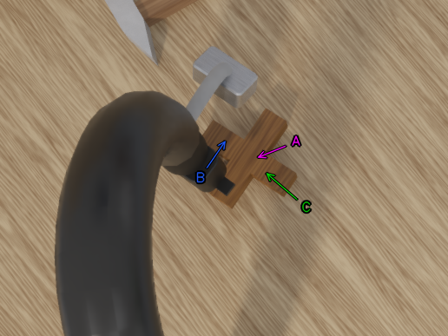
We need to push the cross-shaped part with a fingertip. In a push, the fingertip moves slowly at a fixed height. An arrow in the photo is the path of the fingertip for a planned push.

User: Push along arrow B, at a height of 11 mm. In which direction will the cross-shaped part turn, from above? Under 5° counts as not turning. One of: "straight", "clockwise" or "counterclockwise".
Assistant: clockwise
